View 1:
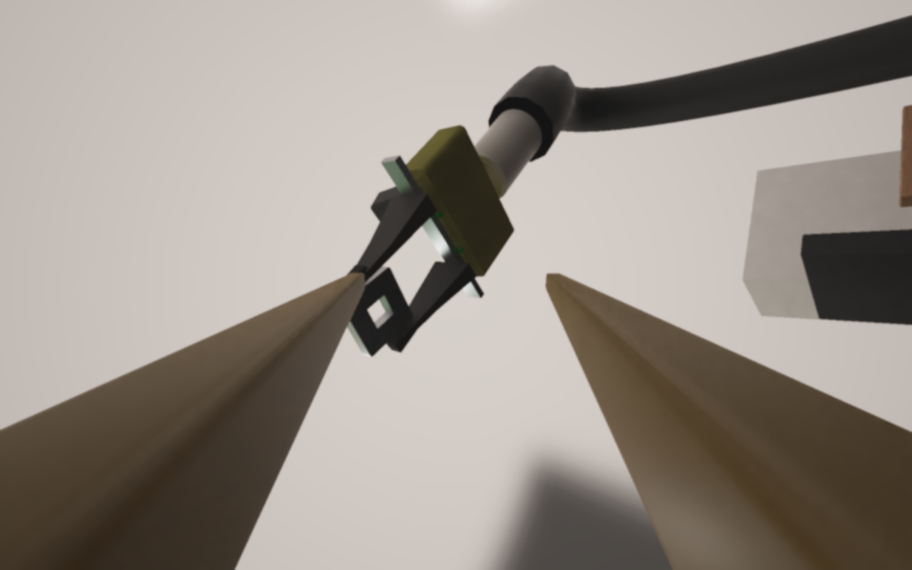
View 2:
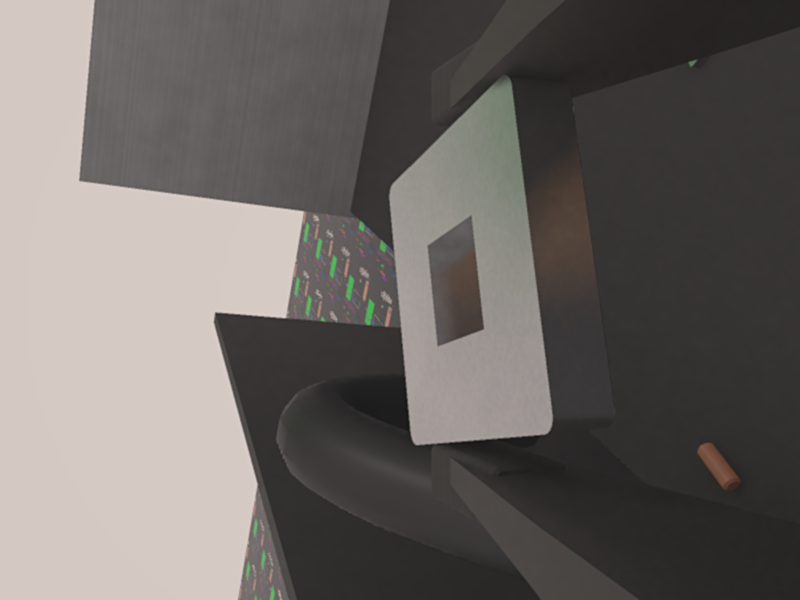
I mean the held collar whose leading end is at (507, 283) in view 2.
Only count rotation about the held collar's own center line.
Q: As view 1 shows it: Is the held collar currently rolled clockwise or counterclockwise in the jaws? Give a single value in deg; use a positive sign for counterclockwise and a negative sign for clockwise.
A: -12
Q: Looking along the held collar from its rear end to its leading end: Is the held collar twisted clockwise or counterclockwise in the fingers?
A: Counterclockwise
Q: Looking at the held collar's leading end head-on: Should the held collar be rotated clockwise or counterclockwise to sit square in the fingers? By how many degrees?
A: Counterclockwise, 12 degrees
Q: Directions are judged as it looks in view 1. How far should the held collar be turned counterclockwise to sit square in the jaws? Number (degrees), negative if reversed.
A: 12
